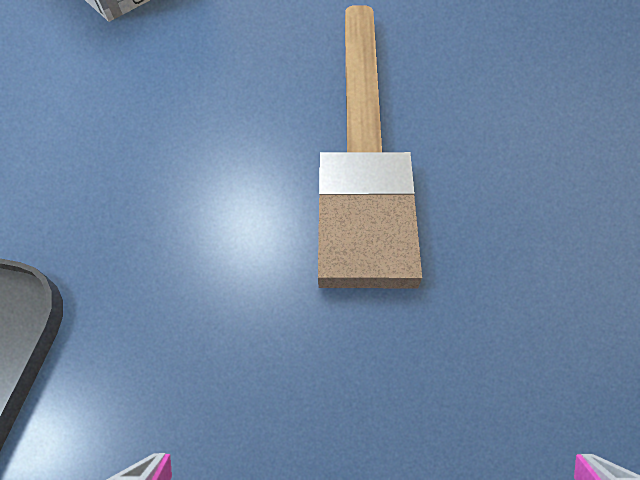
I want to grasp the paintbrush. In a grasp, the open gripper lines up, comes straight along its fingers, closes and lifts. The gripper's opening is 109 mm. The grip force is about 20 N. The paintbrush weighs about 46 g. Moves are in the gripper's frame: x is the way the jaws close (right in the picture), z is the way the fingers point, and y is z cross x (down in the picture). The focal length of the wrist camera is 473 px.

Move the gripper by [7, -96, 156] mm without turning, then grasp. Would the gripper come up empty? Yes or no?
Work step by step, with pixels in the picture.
Open fingertips: [264, 127] and [460, 124]
Their height above the table: 7 mm
Way in: clear.
The fingers overlap it by 9 mm from their tips.
Width at the pads: 17 mm
Once gripped, the pads press on it head-on.
Weight: about 46 g
Center of mass: [364, 153]
The pads can hold that.
Answer: No

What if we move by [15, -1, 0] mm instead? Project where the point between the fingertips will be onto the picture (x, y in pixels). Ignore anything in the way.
[428, 461]

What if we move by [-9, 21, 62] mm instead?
[336, 411]
